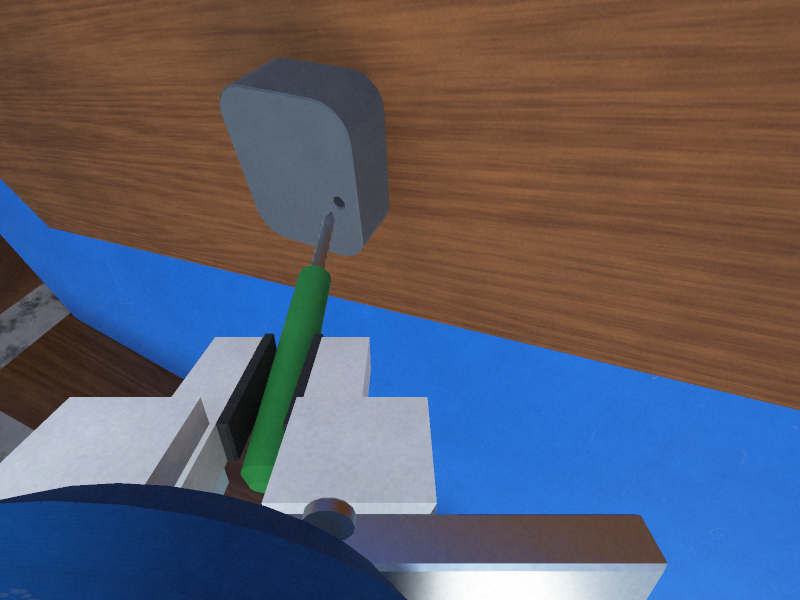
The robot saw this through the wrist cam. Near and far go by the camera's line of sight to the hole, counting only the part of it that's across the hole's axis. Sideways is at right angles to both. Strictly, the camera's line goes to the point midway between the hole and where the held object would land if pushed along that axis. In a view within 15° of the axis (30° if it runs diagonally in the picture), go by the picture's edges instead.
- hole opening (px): (337, 203)
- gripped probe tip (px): (331, 212)
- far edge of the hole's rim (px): (335, 206)
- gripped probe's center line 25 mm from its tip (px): (320, 256)
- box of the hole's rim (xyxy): [332, 197, 343, 208]
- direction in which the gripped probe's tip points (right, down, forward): [0.00, -0.69, 0.72]
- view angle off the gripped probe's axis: 32°
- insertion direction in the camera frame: [0.41, -0.71, 0.57]
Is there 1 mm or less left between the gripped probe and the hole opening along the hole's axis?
no
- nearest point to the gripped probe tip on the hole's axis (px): (328, 214)
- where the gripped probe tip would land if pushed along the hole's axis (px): (340, 201)
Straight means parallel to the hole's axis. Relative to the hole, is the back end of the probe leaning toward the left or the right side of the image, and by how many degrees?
Toward the right side, 14 degrees
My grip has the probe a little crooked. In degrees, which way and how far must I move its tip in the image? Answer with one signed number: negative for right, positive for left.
-14°
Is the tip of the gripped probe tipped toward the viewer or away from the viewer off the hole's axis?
away
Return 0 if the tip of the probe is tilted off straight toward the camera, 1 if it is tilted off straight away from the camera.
1
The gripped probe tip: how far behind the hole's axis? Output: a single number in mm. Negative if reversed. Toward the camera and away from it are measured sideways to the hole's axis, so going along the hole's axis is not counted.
-2
